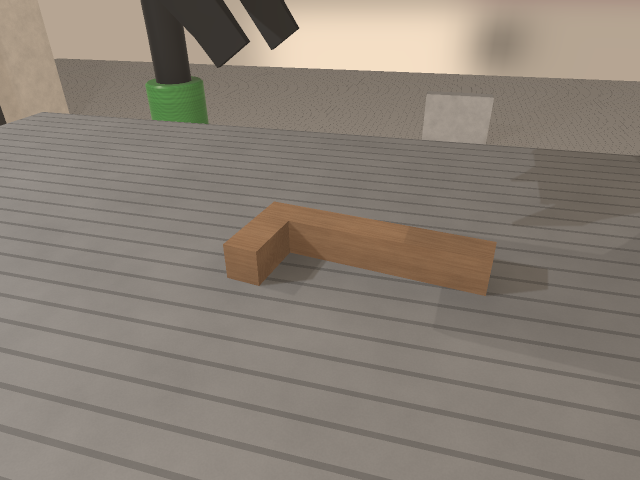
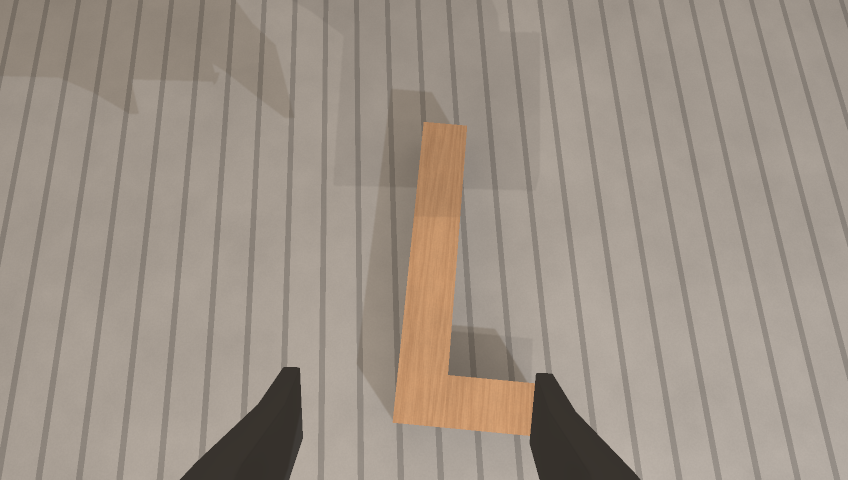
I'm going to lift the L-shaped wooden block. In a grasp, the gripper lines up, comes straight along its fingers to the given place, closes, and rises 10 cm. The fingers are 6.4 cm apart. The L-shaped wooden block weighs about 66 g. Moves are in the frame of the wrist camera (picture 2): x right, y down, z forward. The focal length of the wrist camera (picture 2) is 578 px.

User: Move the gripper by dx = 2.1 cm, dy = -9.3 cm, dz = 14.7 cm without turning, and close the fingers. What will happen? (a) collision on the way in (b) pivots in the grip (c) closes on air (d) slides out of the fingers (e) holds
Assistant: e
